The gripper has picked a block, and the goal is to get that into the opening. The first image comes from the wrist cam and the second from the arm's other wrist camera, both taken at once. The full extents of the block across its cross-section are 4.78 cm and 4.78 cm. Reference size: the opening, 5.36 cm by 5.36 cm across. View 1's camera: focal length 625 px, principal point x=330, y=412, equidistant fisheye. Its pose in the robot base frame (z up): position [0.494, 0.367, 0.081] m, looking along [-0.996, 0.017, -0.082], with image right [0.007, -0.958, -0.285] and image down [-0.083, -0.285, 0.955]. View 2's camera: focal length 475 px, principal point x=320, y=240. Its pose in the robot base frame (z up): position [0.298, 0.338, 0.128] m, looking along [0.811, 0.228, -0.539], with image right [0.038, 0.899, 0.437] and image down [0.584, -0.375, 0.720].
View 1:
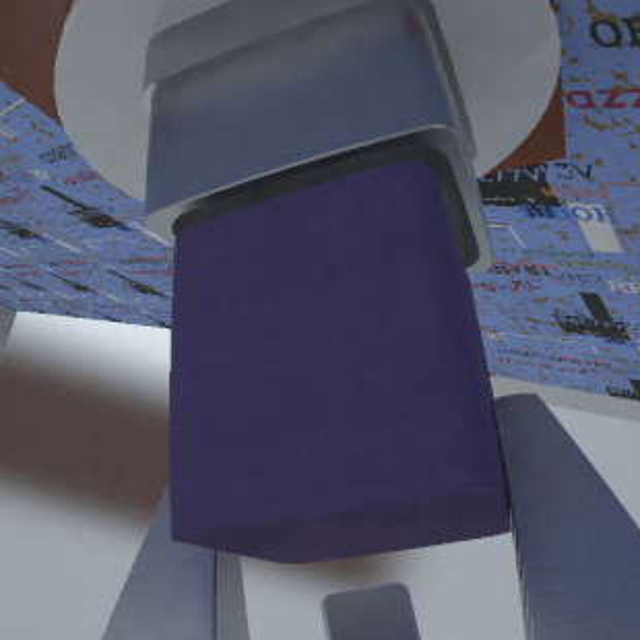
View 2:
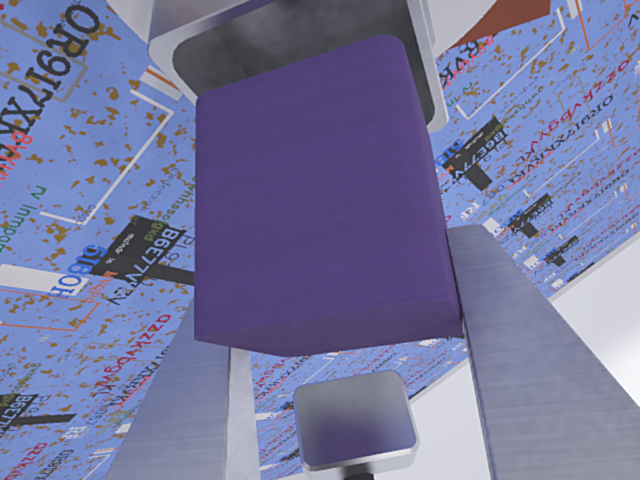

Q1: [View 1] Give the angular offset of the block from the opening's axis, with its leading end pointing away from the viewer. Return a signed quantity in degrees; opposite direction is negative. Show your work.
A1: If it were straight, the block would be seen about 63° from end-on
It's seen about 56° from end-on
Its tail end leans 63 - 56 = 7° toward the viewer, so its leading end points away from the viewer
=> 7
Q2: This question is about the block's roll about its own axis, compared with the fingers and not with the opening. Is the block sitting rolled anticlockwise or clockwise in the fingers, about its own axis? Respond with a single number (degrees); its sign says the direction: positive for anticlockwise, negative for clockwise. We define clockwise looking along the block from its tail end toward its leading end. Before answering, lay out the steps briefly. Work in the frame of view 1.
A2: Across its leading end, its midline runs from x=227, y=296 to x=455, y=234
Square in the fingers, that would run from x=222, y=291 to x=456, y=240
So it's rolled about 5° anticlockwise
=> 5
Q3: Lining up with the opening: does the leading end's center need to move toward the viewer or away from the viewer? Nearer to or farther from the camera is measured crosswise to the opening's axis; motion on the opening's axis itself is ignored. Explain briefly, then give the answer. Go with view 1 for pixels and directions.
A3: View 1: leading end at x=335, y=264, opening at x=339, y=243
View 2: leading end at x=324, y=125, opening at x=315, y=92
Let g be the gap along the axis, d the offset away from view 1's camera, and s the offset to the right in view 1
s ≈ -1.3 mm
In view 1 it looks 4.2 mm out along the axis: 0.88 g + 0.48 d = 4.2
In view 2 it looks 7.9 mm out along the axis: 0.71 g - 0.7 d + 0.02 s = 7.9
Solving: g = 7.0 mm, d = -4.2 mm
=> Away
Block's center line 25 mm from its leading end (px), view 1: x=348, y=382
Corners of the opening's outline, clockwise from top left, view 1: x=155, y=222, x=440, y=134, x=484, y=266, x=277, y=313
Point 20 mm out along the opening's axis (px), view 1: x=350, y=332
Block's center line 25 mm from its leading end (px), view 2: x=333, y=216
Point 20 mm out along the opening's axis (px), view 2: x=321, y=157
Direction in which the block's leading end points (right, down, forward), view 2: [-0.08, -0.93, 0.35]
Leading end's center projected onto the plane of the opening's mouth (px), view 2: x=321, y=103
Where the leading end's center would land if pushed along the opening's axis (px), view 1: x=332, y=233
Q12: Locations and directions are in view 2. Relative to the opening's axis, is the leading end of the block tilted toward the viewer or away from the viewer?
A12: Toward
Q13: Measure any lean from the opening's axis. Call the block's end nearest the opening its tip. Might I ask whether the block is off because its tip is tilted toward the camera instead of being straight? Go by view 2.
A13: Yes
